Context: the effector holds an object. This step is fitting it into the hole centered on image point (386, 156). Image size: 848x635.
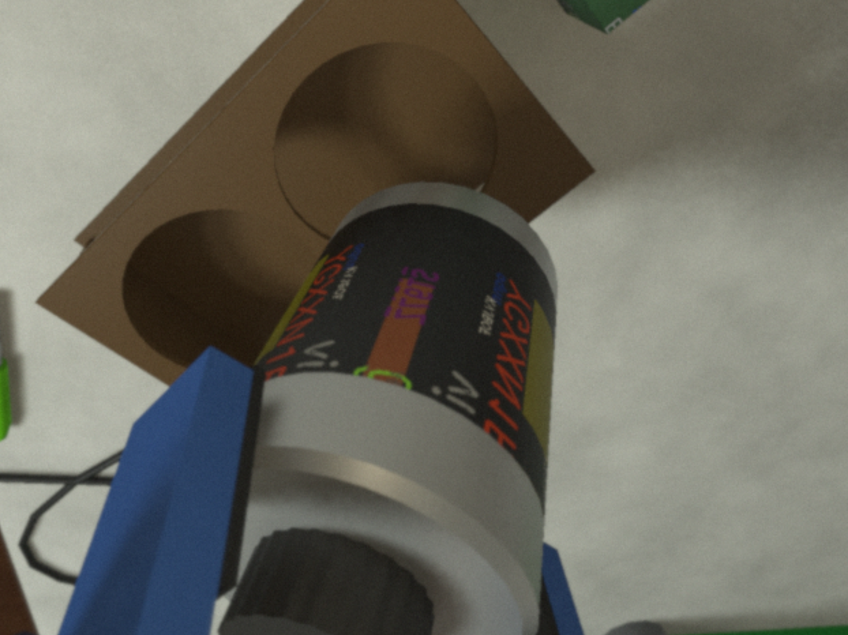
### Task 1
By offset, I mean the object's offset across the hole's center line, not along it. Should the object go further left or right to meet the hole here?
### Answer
left
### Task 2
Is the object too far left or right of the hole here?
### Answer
right
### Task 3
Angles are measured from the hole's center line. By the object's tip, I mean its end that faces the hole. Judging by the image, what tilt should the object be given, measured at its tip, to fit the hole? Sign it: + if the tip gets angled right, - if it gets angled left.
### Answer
-21.6°
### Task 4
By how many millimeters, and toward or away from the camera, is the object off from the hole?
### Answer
24 mm away from the camera.
